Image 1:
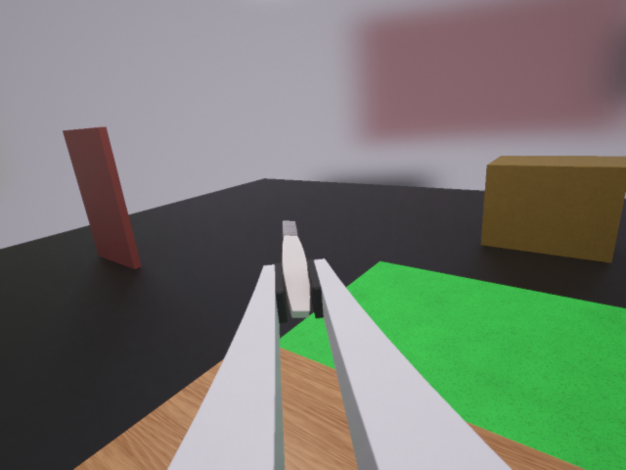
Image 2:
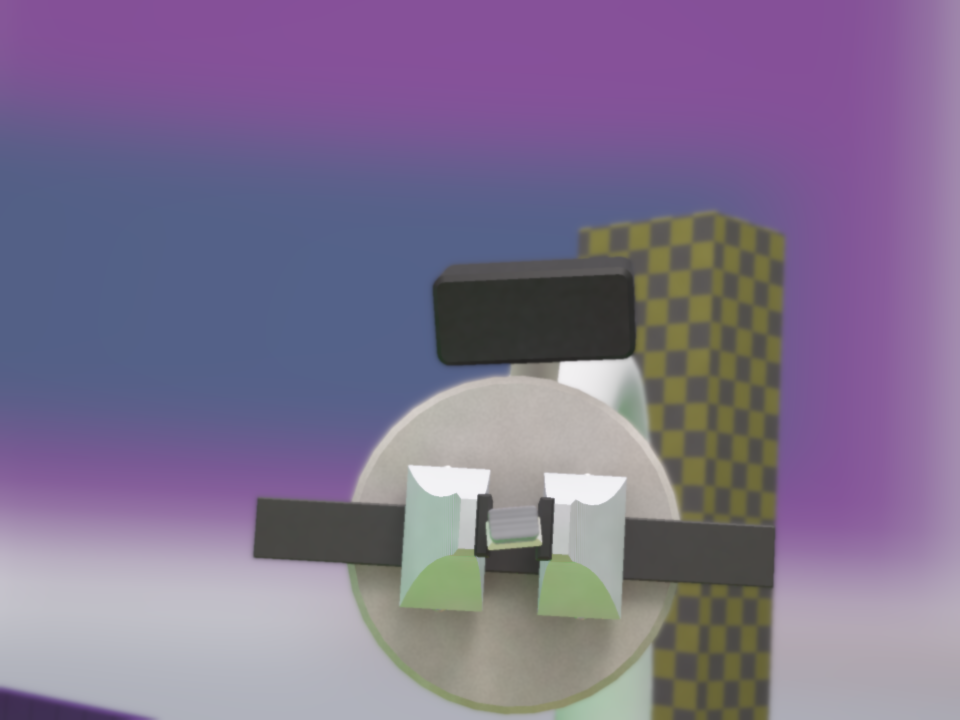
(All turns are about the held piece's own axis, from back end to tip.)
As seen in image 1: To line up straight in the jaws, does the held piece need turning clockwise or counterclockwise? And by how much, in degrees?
8.2° counterclockwise

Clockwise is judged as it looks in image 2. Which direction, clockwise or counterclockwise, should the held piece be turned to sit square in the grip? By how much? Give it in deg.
8.2° clockwise

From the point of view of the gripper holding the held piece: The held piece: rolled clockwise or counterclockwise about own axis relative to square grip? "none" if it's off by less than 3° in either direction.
Clockwise

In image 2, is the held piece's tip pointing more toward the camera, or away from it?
Toward

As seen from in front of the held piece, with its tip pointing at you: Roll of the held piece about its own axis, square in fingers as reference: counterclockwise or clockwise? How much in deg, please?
8.2° counterclockwise
